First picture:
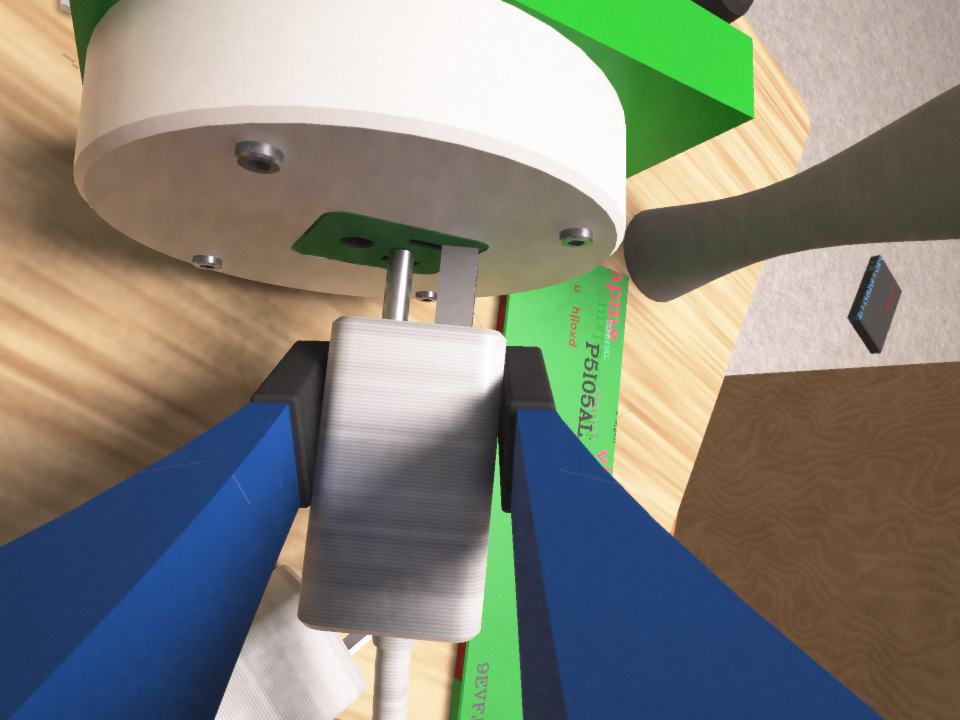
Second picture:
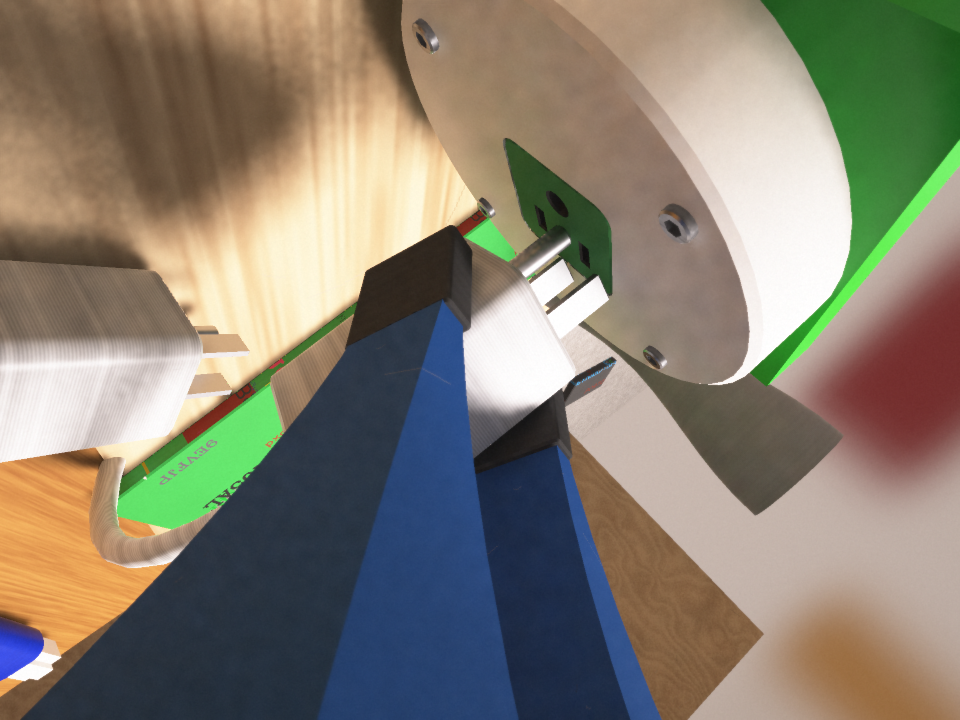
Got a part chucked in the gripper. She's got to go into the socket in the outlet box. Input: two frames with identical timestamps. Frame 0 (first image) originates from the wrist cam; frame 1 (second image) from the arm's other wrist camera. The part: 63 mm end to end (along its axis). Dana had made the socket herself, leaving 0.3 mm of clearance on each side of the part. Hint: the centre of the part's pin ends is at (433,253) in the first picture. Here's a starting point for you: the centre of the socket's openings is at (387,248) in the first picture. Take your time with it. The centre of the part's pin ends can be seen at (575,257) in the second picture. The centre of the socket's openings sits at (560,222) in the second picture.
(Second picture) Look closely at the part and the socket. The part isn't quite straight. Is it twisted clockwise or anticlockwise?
anticlockwise
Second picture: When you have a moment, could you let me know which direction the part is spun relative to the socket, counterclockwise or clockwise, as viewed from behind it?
Counterclockwise
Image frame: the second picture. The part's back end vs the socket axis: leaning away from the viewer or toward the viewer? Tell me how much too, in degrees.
1.4° toward
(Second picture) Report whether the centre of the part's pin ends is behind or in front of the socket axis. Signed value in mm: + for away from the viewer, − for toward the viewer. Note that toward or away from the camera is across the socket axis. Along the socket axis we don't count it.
4.6
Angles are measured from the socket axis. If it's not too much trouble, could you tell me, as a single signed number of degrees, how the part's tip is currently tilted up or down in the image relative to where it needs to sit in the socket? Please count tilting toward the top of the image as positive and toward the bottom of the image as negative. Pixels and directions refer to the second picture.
-3.3°
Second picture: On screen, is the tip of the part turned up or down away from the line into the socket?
down
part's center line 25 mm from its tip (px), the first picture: (420,388)
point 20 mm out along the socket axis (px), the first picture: (382,356)
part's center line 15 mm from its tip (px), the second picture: (518,302)
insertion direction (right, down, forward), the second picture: [0.75, -0.66, 0.07]
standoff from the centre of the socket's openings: 0.6 mm
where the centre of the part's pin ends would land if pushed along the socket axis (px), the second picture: (577,255)
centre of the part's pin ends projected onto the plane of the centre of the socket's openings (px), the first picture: (434,250)
